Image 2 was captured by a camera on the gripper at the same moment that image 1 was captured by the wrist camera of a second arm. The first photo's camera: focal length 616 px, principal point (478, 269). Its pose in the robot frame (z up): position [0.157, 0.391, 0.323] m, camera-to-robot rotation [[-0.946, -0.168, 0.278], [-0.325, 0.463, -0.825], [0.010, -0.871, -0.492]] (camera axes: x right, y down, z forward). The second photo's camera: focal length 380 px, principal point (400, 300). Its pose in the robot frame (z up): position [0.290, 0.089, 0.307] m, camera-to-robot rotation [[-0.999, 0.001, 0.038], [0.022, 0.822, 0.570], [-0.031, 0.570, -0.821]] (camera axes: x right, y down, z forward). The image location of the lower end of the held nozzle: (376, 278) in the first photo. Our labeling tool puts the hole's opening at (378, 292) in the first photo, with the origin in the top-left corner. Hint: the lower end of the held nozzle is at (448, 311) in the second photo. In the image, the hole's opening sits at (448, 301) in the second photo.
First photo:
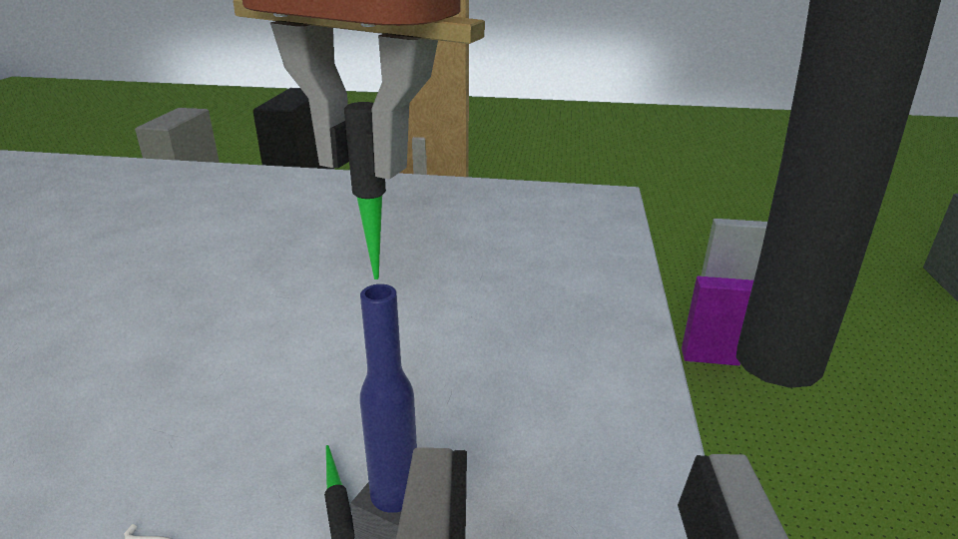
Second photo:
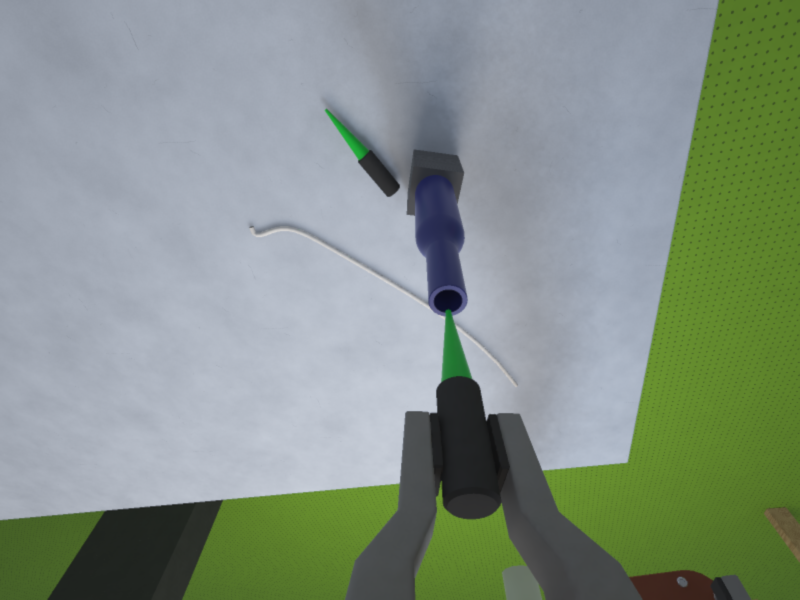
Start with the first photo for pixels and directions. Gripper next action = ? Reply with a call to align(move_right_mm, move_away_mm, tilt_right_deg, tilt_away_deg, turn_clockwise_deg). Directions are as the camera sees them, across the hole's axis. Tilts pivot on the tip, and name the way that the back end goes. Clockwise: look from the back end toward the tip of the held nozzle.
align(0.3, -0.2, 0, 0, 0)
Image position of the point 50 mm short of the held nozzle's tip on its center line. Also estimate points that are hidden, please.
(367, 172)
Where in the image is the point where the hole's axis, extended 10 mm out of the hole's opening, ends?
(376, 273)
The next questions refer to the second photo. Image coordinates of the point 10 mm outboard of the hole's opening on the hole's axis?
(449, 315)
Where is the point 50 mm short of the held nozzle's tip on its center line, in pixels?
(460, 413)
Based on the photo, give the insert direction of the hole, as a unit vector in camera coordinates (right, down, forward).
[0.03, -0.57, 0.82]
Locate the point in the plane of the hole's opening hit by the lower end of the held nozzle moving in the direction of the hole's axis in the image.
(447, 301)
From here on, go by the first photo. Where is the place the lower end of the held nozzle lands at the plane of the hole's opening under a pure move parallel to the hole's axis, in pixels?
(377, 292)
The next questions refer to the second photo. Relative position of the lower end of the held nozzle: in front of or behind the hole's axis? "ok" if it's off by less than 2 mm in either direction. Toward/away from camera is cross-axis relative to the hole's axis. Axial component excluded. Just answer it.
ok
